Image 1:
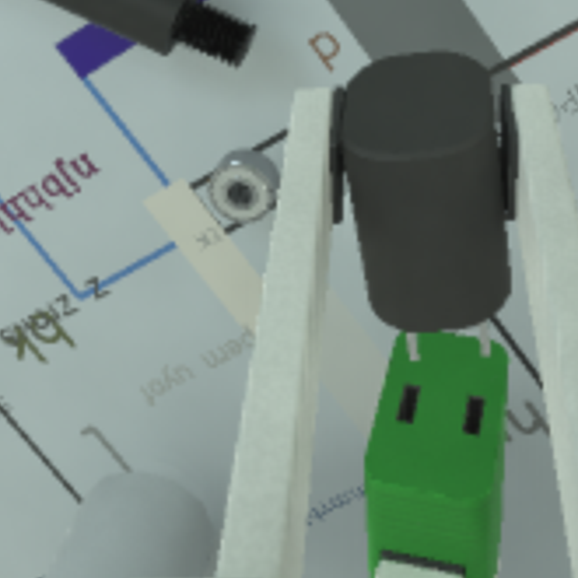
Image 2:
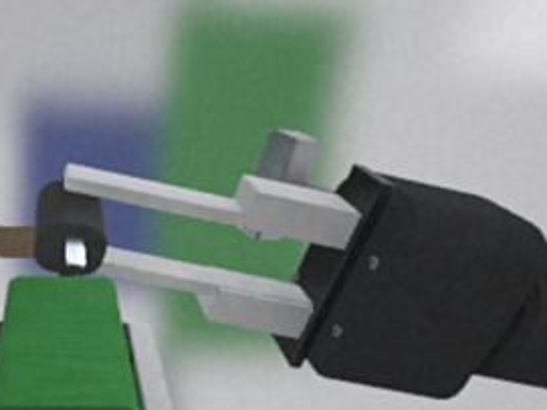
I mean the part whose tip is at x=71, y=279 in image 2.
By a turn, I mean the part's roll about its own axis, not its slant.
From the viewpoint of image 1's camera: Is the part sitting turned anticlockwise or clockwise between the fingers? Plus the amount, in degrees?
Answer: 2 degrees clockwise
